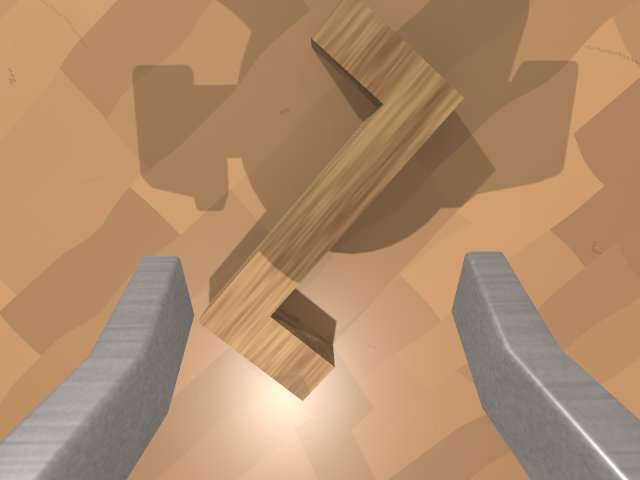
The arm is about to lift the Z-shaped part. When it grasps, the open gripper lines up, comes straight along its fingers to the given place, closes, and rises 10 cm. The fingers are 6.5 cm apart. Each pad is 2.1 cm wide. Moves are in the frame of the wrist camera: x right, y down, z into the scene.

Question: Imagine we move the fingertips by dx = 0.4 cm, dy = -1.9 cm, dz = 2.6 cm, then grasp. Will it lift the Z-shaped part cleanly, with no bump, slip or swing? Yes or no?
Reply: Yes

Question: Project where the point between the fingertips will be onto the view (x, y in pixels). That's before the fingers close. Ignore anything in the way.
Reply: (337, 214)

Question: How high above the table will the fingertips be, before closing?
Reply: 1.0 cm
